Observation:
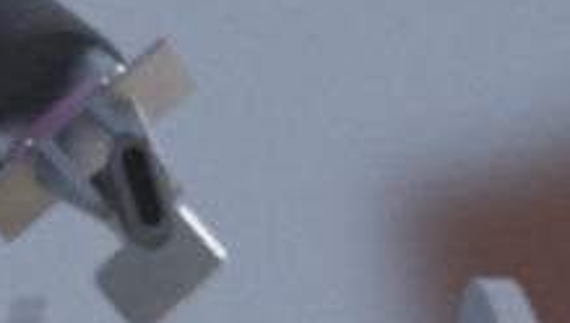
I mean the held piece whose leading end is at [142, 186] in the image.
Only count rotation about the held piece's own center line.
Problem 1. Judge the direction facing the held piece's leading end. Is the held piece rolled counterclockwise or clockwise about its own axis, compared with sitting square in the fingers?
clockwise

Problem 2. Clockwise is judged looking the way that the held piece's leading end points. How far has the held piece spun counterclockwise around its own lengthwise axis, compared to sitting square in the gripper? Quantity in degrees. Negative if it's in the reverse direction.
+22.3
